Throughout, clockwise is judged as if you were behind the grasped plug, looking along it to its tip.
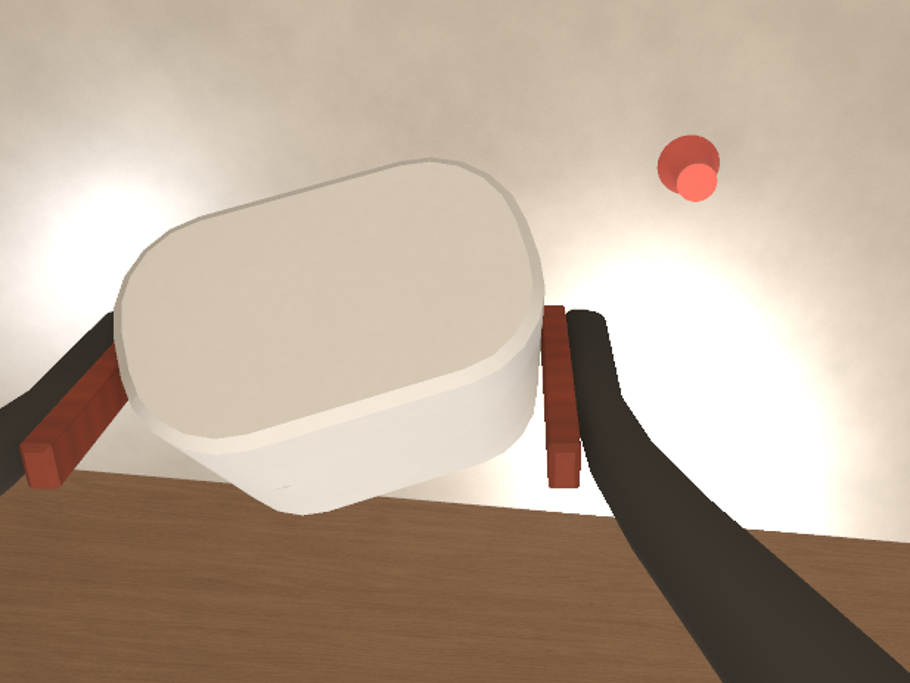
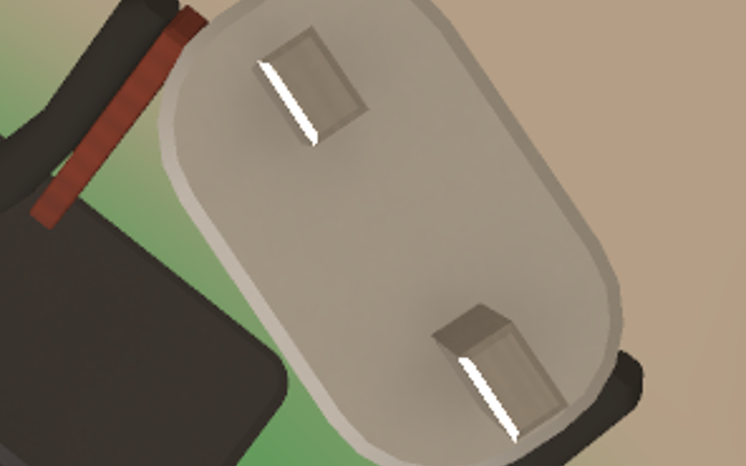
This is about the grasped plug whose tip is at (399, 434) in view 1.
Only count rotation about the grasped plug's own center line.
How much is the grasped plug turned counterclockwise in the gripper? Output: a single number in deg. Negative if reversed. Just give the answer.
18
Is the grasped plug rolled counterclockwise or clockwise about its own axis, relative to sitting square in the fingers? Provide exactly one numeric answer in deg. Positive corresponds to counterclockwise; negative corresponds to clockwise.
18
